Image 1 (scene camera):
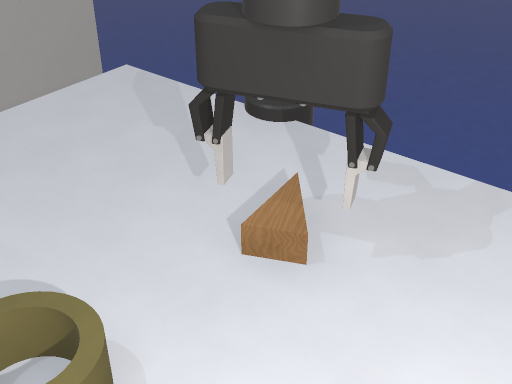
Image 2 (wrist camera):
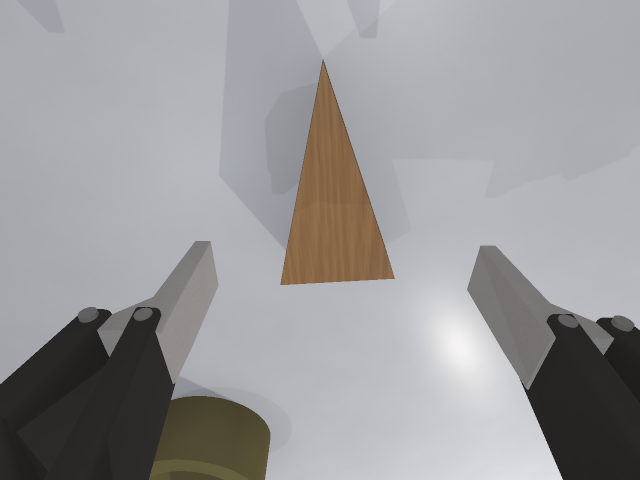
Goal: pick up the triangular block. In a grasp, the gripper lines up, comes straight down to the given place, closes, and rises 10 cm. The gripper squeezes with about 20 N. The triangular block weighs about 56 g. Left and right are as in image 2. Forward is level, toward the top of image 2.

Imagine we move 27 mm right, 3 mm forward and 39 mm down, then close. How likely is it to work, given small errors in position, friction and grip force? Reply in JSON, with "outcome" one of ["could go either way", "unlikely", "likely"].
{"outcome": "could go either way"}

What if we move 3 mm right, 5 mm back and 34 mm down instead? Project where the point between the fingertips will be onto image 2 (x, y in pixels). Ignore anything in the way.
[346, 235]

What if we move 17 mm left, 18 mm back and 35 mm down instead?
[307, 255]
